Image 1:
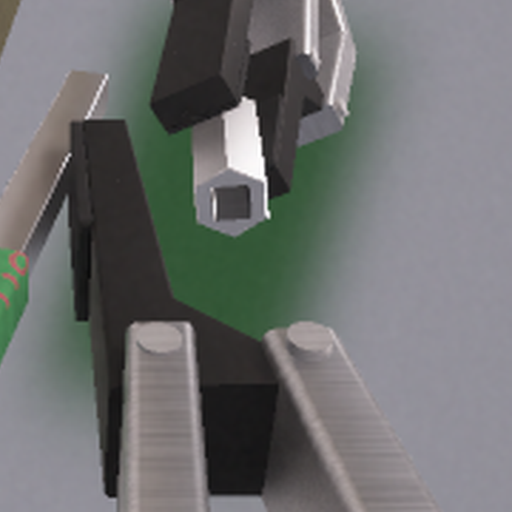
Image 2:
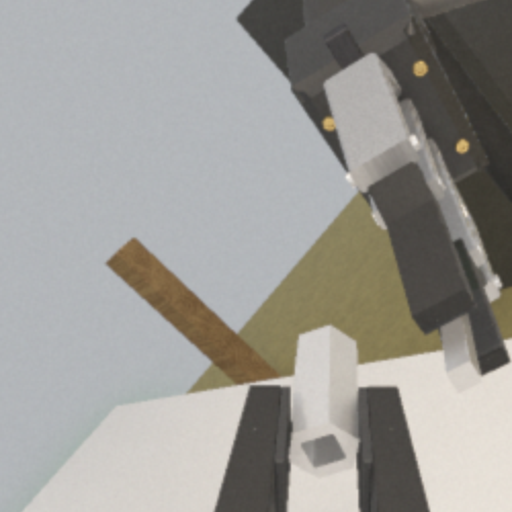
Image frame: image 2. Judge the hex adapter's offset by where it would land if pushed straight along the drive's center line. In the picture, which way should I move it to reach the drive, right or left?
right

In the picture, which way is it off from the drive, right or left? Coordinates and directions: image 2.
left

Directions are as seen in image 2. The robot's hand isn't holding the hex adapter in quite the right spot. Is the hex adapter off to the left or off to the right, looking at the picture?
It's off to the left.

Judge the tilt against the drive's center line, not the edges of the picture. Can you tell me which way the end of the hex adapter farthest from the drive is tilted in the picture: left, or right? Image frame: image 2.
Right

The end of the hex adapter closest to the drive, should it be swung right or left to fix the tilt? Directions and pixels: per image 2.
It should be swung right.

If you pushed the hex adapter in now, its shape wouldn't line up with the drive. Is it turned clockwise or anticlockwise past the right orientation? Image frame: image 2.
It's turned clockwise past it.

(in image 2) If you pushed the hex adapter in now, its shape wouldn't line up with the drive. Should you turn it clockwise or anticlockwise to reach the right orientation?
Turn it anticlockwise.

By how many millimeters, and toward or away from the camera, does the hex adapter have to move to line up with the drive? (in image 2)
10.9 mm away from the camera.

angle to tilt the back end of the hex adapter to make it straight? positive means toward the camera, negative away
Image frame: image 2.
+8°

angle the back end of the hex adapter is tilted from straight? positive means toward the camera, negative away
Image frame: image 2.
-8°

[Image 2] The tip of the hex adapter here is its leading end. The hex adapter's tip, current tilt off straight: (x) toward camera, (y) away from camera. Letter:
x
